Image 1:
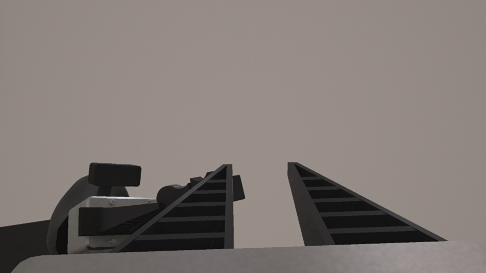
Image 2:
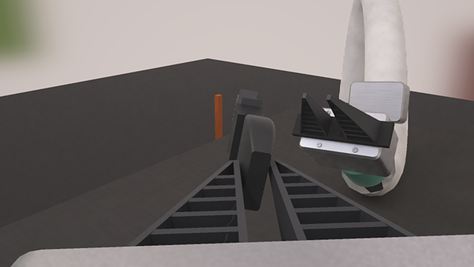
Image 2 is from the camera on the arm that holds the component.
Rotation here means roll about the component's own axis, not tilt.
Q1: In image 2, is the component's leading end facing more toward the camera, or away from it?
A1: Away
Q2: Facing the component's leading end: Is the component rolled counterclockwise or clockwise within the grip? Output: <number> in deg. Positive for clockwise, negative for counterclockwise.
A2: -12
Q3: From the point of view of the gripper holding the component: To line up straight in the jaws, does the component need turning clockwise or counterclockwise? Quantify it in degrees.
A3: Counterclockwise, 12°
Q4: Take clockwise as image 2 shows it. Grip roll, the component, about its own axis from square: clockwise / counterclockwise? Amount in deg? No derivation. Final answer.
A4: Clockwise, 12°
